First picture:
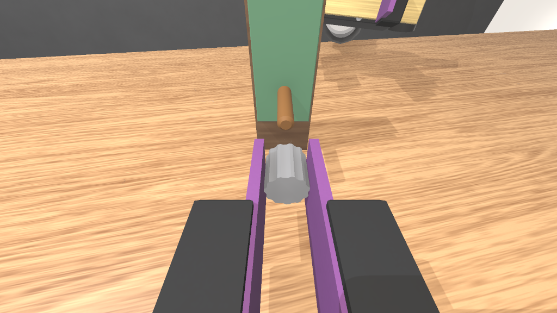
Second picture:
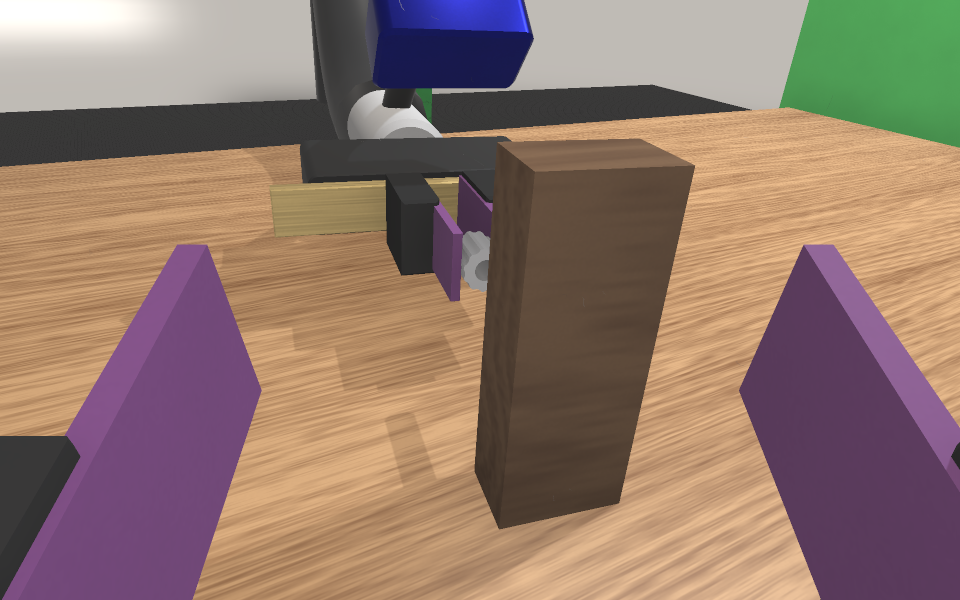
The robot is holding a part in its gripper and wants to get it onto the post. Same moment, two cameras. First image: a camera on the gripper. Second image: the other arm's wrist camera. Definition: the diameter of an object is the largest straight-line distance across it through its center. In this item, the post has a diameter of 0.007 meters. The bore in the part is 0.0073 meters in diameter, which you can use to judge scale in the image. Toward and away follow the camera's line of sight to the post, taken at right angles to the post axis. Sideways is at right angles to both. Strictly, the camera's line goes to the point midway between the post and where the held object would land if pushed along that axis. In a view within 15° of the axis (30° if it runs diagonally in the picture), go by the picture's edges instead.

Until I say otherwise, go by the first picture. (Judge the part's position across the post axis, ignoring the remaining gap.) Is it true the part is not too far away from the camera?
No

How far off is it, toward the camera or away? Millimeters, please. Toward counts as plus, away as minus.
-7.1 mm

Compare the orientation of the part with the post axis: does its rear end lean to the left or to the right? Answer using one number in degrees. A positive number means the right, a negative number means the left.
-0.2
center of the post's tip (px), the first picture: (285, 125)
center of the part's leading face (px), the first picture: (285, 158)
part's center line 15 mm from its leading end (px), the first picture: (286, 190)
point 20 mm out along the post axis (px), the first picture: (287, 159)
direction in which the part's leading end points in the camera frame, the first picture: [0.00, -0.69, 0.72]
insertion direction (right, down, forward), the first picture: [0.00, -0.68, 0.73]
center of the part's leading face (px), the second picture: (486, 270)
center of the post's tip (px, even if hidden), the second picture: (499, 266)
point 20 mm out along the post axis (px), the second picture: (479, 239)
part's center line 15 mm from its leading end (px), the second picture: (472, 251)
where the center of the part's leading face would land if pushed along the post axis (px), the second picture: (498, 287)
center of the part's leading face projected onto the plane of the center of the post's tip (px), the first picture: (285, 139)
